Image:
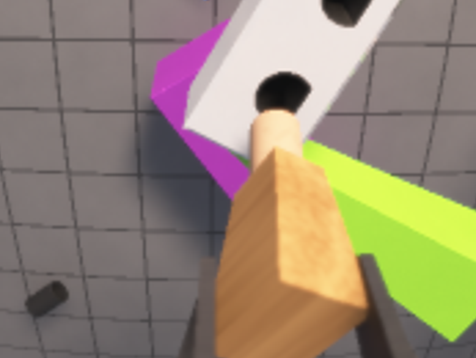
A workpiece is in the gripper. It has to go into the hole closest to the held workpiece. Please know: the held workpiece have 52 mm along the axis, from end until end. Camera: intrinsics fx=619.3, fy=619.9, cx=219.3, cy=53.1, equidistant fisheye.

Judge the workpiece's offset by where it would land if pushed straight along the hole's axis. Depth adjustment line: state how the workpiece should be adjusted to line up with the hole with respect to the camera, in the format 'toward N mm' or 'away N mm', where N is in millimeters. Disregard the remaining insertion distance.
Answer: toward 5.5 mm
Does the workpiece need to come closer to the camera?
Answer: Yes.
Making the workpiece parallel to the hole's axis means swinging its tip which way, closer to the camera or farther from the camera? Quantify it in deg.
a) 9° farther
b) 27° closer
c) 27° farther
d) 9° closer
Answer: a
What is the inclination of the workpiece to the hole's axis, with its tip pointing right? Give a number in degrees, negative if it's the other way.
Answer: +2
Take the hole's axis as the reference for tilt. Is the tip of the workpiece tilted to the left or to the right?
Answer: The tip is tilted to the right.
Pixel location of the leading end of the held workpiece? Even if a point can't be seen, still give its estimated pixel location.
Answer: [275, 129]
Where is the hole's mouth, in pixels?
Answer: [284, 99]
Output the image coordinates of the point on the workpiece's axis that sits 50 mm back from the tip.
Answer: [284, 324]
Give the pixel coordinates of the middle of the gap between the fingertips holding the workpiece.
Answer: [284, 271]
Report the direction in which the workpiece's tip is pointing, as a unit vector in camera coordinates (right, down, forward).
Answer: [0.04, -0.53, 0.85]
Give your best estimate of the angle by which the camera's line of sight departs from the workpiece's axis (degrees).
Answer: 39°
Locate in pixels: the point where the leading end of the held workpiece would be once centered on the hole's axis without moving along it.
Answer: [285, 105]
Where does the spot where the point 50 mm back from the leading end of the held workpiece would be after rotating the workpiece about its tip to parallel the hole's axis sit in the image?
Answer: [291, 291]
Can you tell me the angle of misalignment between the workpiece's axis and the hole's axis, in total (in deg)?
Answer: 9°
